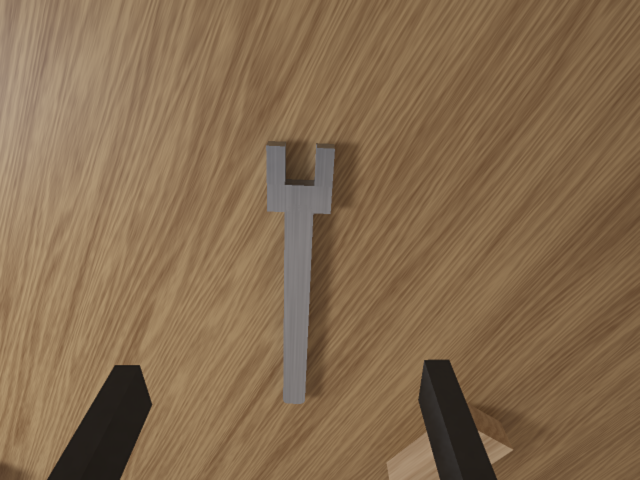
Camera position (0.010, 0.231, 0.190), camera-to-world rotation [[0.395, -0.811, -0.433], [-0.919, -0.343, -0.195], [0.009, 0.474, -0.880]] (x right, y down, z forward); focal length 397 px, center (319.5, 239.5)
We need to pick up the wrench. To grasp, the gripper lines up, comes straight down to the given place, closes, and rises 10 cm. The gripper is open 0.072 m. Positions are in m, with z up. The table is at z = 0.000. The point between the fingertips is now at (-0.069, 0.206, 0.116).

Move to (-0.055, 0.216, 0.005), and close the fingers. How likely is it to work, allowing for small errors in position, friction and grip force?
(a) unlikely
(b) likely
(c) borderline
b

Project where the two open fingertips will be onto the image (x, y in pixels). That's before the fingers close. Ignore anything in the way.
(217, 179) and (365, 177)

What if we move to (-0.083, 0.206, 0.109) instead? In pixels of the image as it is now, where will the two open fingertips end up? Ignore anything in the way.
(144, 399) and (391, 394)

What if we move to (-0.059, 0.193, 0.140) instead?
(181, 462) and (532, 455)

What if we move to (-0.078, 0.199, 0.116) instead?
(168, 413) and (428, 408)

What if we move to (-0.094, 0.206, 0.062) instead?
(183, 319) and (359, 316)
